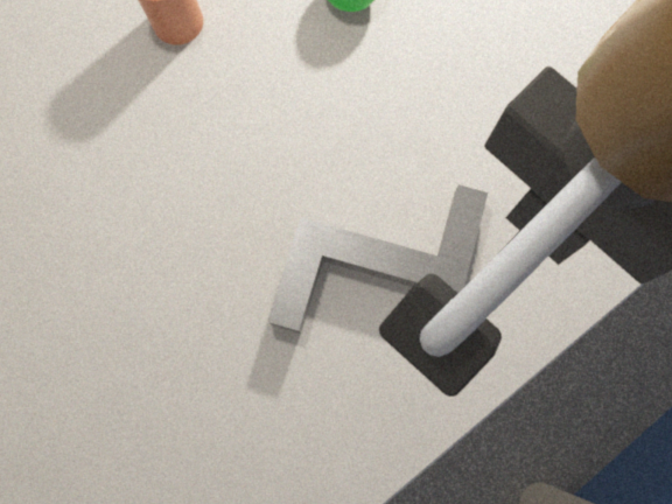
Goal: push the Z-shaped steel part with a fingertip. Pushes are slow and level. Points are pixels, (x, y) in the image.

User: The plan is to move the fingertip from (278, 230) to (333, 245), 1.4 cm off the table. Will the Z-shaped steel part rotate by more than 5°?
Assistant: No.
